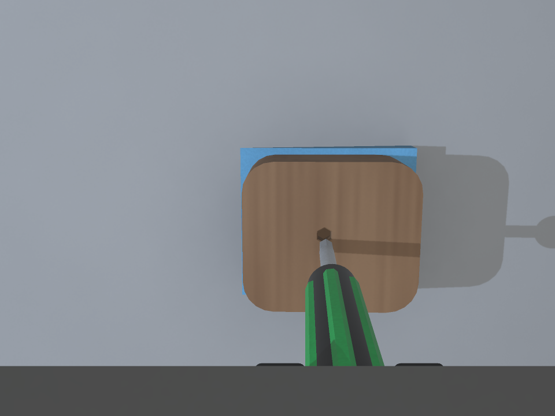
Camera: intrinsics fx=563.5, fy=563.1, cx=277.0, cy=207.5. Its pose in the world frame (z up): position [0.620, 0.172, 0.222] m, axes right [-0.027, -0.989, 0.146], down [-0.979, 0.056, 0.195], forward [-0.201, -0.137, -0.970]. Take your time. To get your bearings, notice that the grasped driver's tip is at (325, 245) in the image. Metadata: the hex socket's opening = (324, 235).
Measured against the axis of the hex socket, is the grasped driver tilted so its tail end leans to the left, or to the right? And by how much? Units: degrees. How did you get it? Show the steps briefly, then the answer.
Tip at (325, 245)
50 mm back along its center line: (332, 289)
If it were straight, that would be at (336, 295)
The difference has a component of 4.3 px to the left
At about 3.81 px/mm, that's 4.3 / 3.81 = 1.1 mm
Its tail end leans asin(1.1 / 50) = 1° that way, so its tip points to the right
=> left, 1°
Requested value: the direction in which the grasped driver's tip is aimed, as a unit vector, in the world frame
[-0.03, -0.19, -0.98]
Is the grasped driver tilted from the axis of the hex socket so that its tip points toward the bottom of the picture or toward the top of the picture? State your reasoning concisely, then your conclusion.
Tip at (325, 245)
50 mm back along its center line: (332, 289)
If it were straight, that would be at (336, 295)
The difference has a component of 5.1 px toward the top of the picture
At about 3.61 px/mm, that's 5.1 / 3.61 = 1.4 mm
Its tail end leans asin(1.4 / 50) = 2° that way, so its tip points toward the bottom of the picture
=> down
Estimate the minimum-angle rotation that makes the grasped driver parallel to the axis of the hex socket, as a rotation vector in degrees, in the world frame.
[1, -2, 0]
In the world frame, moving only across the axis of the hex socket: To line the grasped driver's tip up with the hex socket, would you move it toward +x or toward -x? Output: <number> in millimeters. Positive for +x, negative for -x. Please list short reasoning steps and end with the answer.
Move to the right ≈ -0.4 mm, along [-0.03, -0.98, 0.17]
Move toward the bottom of the picture ≈ -3.5 mm, along [-1.00, 0.03, 0.00]
x: -0.4 × -0.03 + -3.5 × -1.0 = 3.5 mm
=> 3.5
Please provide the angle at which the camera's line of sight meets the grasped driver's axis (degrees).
14°
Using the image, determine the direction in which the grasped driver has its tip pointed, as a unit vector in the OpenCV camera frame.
[0.05, -0.17, 0.98]
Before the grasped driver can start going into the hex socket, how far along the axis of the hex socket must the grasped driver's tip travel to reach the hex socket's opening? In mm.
Hard to tell when looking along the axis: about 0 to 8 mm. A look from the side would settle it.
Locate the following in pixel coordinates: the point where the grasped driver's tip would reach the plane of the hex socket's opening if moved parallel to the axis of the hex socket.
(325, 245)
